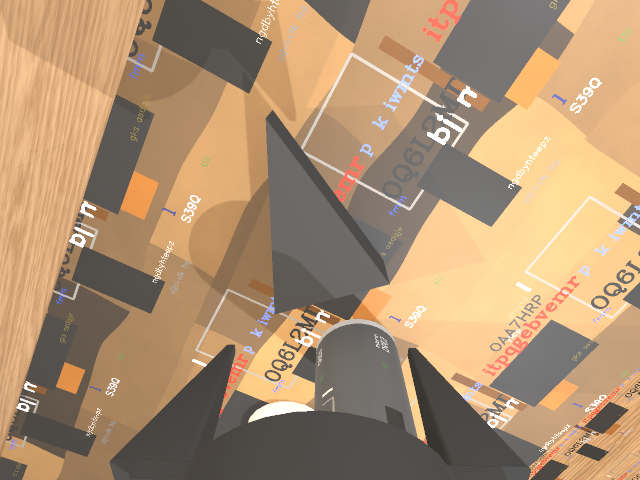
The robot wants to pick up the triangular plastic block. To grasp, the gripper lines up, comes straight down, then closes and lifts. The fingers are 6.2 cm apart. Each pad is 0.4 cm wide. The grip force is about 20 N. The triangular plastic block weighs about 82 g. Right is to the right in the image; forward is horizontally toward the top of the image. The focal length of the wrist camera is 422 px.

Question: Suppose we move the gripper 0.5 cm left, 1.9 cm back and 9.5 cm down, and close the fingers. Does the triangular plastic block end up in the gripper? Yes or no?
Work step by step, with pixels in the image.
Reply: Open fingertips: (262, 267) and (368, 269)
Their height above the table: 0.6 cm
Way in: a finger hits the triangular plastic block at (376, 285).
Answer: No

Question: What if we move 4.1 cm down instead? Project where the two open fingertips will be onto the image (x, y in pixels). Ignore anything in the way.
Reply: (253, 288) and (391, 290)

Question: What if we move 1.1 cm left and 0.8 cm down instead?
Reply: (211, 333) and (376, 336)
